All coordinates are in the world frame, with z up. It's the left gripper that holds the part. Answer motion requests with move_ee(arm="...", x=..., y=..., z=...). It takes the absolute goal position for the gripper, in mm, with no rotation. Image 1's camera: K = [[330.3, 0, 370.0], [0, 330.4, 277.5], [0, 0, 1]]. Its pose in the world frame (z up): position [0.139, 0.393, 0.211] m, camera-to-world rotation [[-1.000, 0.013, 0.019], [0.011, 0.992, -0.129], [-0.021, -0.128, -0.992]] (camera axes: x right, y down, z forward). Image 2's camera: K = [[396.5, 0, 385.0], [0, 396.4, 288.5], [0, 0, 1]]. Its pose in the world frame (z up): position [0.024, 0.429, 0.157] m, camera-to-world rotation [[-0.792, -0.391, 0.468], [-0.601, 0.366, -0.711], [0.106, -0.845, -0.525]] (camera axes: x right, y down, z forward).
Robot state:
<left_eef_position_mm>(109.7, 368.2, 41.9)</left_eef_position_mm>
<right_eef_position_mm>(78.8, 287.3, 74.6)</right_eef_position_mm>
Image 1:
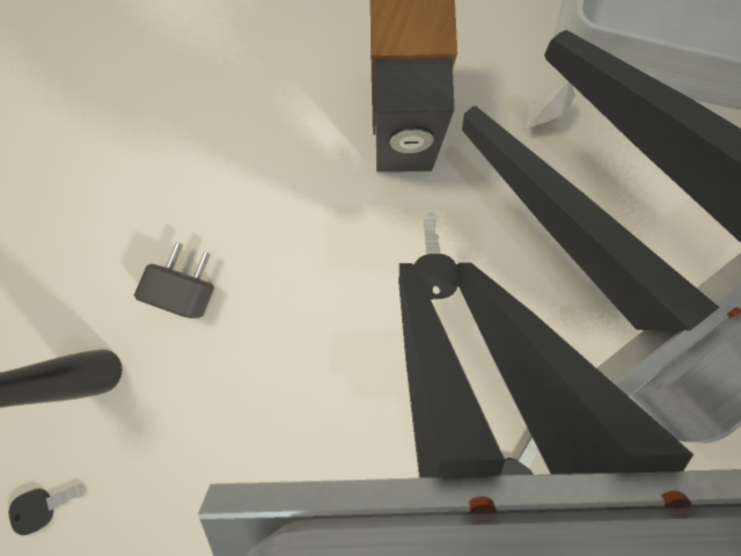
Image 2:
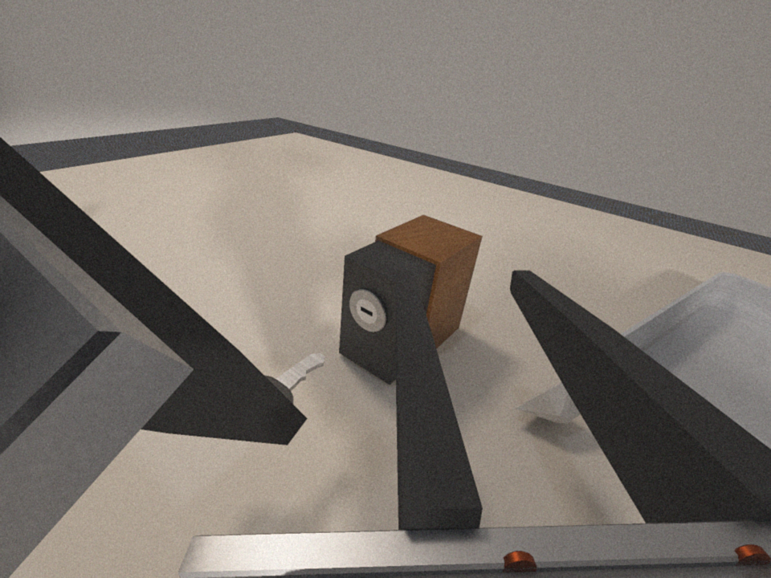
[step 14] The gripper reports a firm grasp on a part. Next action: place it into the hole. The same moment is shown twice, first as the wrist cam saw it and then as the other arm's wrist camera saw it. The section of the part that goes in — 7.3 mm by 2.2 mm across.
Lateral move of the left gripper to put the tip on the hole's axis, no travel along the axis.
move_ee(arm="left", x=118.3, y=368.2, z=40.8)
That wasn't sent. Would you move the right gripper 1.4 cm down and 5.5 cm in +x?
move_ee(arm="right", x=133.8, y=287.3, z=60.6)
